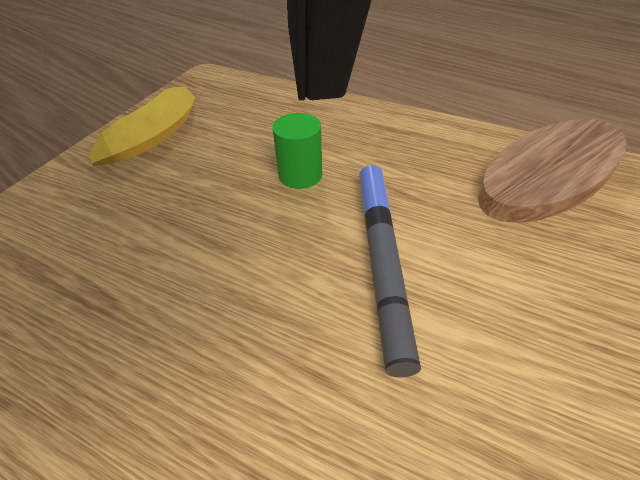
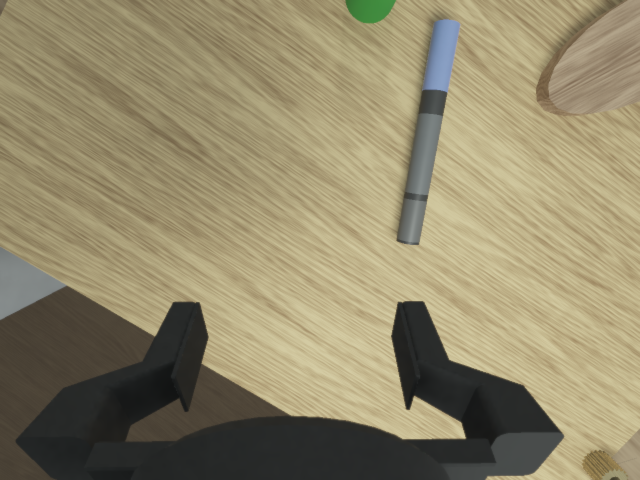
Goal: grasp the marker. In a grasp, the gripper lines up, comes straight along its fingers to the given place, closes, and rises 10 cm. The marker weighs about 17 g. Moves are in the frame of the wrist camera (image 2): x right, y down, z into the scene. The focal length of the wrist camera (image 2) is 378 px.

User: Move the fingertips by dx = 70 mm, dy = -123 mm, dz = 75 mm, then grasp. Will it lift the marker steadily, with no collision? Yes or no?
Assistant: No

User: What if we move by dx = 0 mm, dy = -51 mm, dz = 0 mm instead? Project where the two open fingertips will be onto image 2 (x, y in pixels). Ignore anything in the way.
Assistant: [204, 165] and [394, 166]

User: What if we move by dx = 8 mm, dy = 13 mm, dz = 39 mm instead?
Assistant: [250, 330] and [394, 330]

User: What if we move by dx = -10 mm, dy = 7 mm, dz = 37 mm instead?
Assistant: [208, 317] and [354, 317]

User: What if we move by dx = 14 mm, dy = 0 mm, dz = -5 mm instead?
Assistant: [244, 323] and [440, 322]

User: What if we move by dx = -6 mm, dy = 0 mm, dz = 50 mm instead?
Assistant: [225, 297] and [360, 296]

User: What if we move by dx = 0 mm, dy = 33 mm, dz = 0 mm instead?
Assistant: [204, 418] and [394, 416]

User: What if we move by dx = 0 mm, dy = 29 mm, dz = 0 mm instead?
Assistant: [204, 407] and [394, 406]

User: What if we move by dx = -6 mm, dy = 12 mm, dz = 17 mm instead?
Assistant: [201, 343] and [369, 342]
